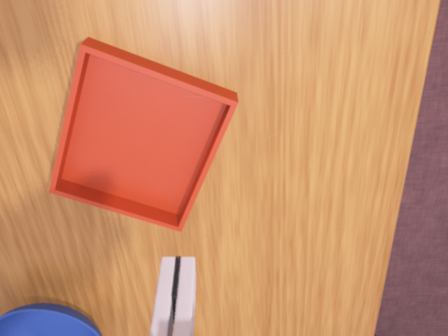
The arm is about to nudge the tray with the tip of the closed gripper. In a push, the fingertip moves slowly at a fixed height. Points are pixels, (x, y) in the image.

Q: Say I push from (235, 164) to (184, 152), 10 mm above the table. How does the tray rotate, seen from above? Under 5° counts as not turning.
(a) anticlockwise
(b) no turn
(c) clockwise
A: b

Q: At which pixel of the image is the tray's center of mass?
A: (140, 141)

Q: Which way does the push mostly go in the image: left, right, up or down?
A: left
